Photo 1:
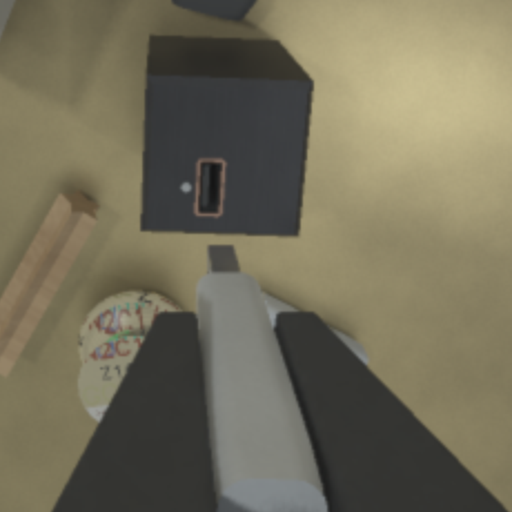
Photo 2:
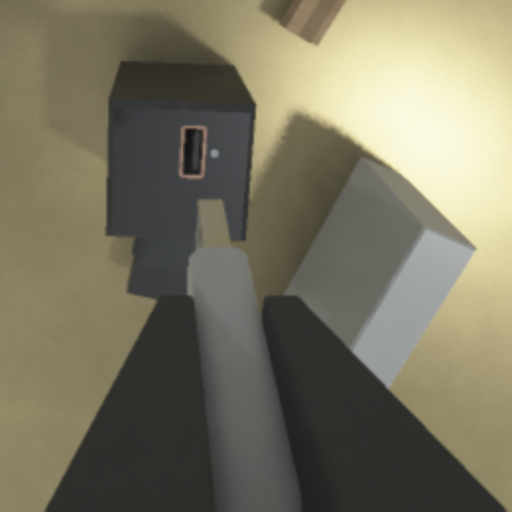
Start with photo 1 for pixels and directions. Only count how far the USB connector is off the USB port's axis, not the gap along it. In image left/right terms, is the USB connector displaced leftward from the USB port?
Yes
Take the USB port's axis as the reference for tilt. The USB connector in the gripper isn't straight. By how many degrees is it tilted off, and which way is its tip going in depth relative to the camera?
11°, tip away from the camera
